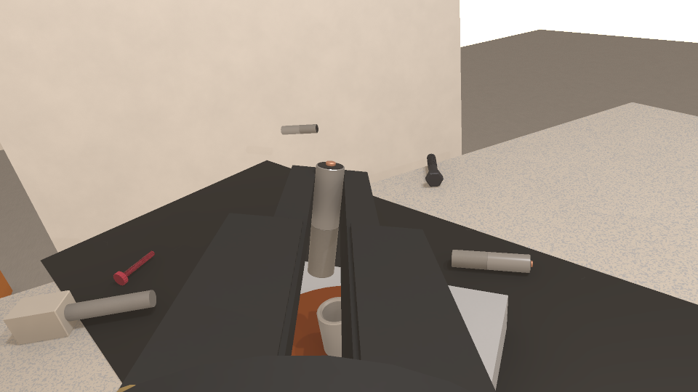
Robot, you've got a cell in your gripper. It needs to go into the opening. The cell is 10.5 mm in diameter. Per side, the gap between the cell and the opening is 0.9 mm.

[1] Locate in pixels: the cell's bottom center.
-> x=320, y=271
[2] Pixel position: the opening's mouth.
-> x=336, y=309
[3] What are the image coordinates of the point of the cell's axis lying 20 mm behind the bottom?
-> x=324, y=225
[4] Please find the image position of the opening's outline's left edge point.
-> x=321, y=312
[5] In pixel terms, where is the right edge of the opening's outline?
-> x=351, y=306
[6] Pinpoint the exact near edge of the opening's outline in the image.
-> x=338, y=320
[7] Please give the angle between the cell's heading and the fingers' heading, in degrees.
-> 90 degrees
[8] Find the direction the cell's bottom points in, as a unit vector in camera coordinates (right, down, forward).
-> [-0.10, 0.94, 0.33]
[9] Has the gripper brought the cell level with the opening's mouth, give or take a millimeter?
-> no
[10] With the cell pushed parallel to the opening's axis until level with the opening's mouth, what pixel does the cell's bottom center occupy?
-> x=327, y=308
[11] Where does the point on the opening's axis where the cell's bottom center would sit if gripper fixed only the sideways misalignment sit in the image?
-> x=329, y=272
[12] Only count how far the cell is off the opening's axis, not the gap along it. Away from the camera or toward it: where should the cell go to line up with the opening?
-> Toward it
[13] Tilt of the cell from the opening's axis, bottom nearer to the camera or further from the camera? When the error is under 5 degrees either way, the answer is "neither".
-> nearer
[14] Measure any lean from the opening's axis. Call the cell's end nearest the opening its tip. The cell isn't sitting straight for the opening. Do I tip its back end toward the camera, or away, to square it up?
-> Toward
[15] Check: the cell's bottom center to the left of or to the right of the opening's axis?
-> left
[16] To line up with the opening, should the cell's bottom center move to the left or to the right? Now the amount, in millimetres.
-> right, 3.4 mm
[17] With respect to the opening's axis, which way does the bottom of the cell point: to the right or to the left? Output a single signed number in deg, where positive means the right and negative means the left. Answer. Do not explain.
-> -14
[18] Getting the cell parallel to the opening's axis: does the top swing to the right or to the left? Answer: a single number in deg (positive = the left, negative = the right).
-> 14
